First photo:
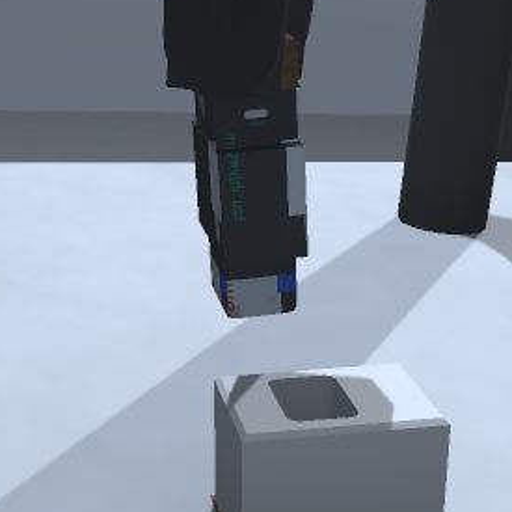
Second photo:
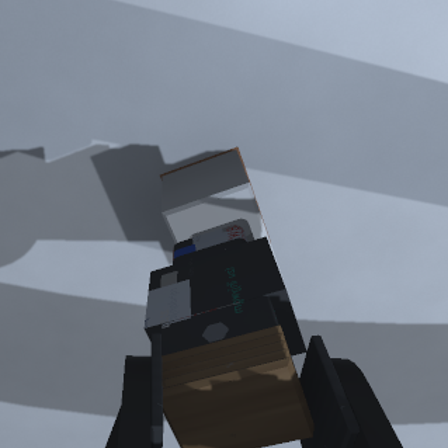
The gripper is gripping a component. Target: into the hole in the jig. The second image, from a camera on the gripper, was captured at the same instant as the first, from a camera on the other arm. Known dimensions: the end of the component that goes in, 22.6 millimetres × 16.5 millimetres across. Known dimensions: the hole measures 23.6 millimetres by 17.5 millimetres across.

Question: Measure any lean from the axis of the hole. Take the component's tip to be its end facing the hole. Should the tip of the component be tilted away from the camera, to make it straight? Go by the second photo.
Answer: No

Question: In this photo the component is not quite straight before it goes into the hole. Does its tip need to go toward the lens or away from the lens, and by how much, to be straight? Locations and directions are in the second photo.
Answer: Toward the lens, 3°

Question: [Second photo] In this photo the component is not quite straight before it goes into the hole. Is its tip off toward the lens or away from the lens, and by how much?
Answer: Away from the lens, 3°

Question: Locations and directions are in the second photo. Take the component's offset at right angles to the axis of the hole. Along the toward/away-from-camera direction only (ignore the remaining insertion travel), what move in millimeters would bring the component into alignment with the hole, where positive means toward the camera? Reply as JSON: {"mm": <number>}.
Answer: {"mm": -15}

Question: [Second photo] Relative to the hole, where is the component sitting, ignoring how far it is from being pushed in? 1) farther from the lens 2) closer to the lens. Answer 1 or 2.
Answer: 2

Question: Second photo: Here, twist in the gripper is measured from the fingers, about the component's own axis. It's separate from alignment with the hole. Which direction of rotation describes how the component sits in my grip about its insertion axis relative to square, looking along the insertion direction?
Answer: Counterclockwise

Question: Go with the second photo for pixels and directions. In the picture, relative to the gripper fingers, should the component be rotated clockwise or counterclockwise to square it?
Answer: It should be rotated clockwise.

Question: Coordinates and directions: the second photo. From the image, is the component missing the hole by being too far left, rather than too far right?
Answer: Yes

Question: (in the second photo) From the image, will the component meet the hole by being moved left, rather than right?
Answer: No
